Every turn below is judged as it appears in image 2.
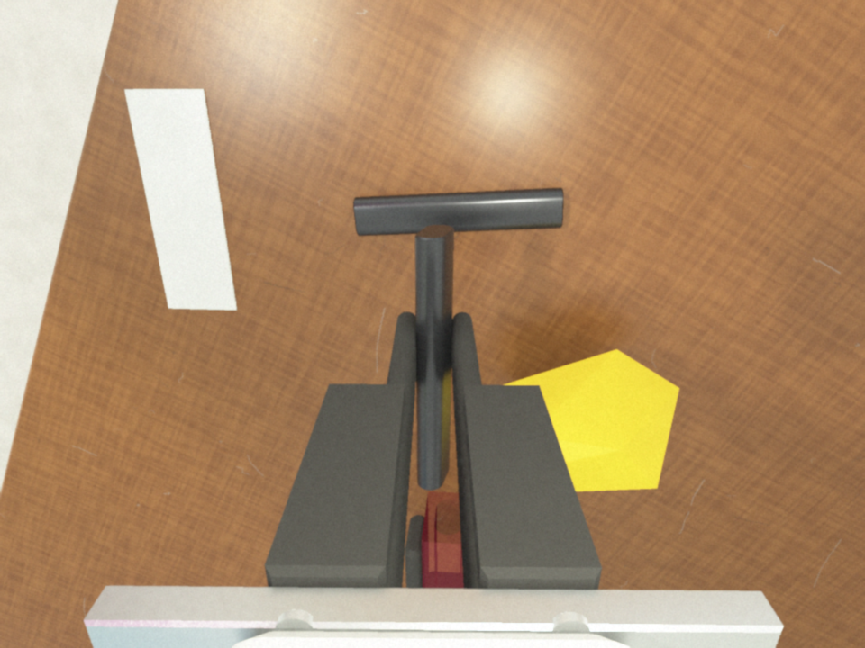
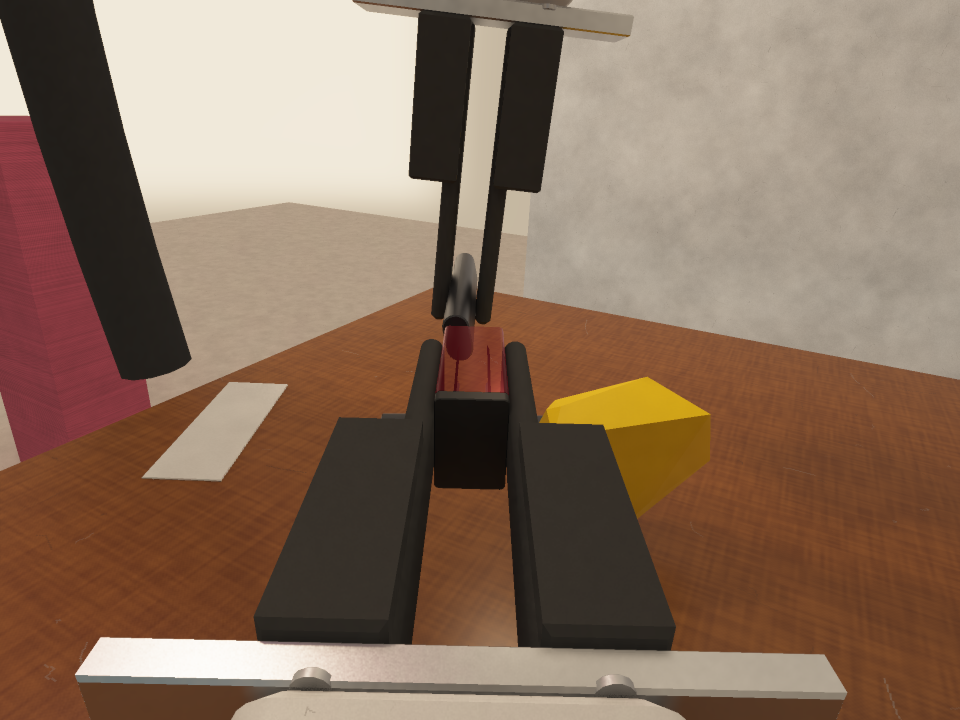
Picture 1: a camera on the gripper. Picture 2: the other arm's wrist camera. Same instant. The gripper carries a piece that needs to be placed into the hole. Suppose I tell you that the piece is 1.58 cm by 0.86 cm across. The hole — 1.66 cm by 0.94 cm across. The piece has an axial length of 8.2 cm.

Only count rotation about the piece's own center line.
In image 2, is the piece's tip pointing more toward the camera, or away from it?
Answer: toward
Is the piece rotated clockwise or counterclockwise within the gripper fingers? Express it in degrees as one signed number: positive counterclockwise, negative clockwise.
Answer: 16
